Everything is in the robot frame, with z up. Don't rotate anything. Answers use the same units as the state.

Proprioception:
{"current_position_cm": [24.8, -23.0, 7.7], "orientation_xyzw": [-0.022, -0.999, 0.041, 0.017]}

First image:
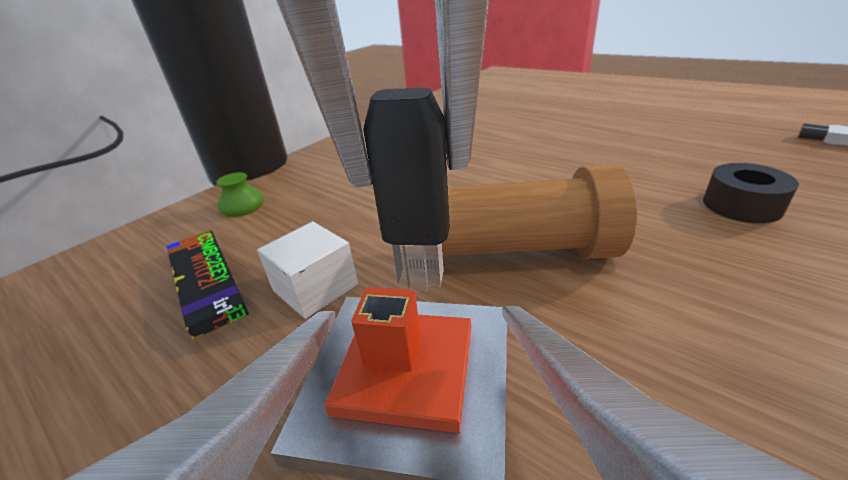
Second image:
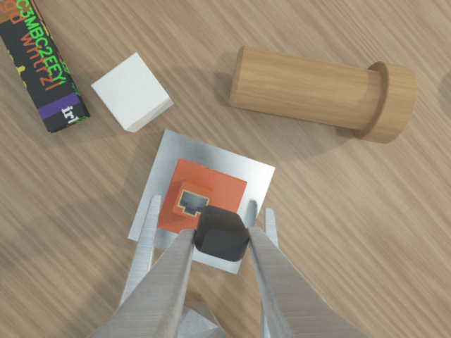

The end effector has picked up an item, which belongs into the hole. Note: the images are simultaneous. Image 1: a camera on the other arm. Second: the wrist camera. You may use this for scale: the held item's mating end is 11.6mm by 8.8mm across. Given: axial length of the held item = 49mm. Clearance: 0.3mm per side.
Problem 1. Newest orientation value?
[-0.022, -0.999, 0.041, 0.017]

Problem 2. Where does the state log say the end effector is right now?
[24.8, -23.0, 7.7]

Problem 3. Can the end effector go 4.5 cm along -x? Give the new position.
[20.3, -23.0, 7.7]
